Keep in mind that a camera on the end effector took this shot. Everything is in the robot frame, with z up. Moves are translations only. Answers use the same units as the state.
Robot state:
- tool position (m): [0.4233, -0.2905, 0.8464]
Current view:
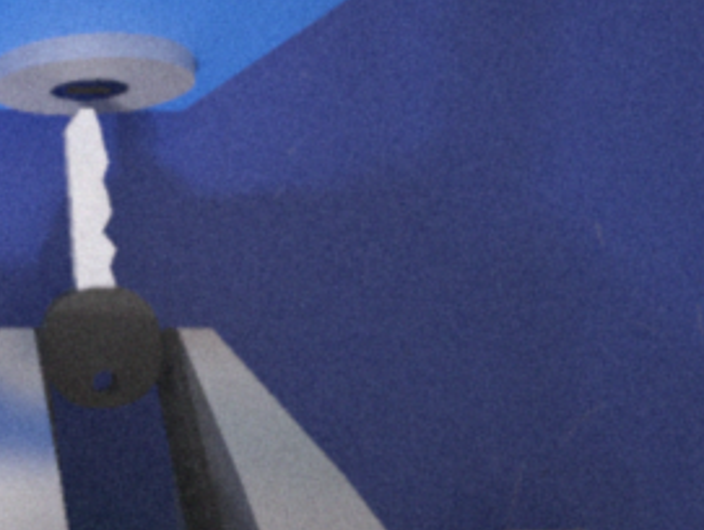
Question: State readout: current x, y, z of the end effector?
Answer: [0.4233, -0.2905, 0.8464]
